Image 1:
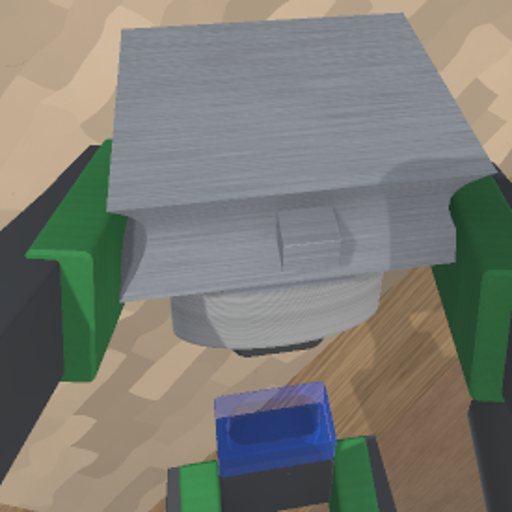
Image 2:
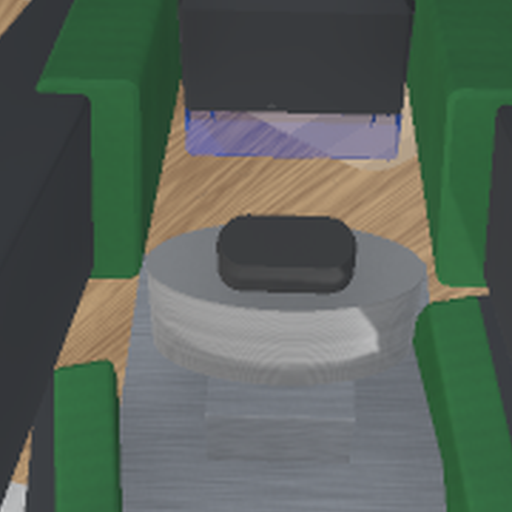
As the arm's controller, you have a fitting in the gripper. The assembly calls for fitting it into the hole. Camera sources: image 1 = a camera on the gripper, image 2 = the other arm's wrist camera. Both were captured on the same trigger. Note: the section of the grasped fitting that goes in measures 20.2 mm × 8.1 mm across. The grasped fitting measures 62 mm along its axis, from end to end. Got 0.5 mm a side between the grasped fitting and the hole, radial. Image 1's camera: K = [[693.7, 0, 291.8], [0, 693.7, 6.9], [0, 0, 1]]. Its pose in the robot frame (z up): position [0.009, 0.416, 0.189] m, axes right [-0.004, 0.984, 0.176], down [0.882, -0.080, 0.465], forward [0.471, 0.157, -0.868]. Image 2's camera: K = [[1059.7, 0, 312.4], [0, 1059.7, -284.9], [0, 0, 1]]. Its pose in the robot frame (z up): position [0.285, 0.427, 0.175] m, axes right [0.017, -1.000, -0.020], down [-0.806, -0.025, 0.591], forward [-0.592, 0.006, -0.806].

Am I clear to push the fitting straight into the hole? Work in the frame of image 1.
Yes. It's lined up and straight, so guide it straight in.
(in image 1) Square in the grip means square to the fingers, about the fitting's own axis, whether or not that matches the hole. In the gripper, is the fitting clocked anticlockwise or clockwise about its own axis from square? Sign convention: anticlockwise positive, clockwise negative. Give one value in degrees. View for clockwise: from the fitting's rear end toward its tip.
11
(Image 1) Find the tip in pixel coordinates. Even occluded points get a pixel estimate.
(277, 335)
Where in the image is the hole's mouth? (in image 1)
(273, 417)
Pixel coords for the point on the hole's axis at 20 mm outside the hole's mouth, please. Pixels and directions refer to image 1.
(274, 364)
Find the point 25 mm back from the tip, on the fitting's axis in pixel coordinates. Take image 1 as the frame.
(279, 250)
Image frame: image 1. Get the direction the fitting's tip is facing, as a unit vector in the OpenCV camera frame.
[-0.03, 0.86, 0.50]
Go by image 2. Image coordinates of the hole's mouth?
(293, 110)
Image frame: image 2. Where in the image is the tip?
(287, 240)
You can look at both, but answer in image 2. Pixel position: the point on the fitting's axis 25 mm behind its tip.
(283, 328)
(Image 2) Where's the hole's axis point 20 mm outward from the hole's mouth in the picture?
(290, 200)
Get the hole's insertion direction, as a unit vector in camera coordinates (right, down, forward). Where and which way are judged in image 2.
[0.03, -0.83, -0.56]
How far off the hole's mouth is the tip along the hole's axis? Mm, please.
29.8 mm
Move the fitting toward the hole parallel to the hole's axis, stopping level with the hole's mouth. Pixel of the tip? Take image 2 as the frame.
(290, 111)
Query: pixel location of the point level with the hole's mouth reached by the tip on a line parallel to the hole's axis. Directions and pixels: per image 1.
(275, 418)
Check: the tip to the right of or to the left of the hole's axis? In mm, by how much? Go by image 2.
0.4 mm left
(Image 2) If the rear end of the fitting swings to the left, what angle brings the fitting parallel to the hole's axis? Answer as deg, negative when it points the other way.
-1
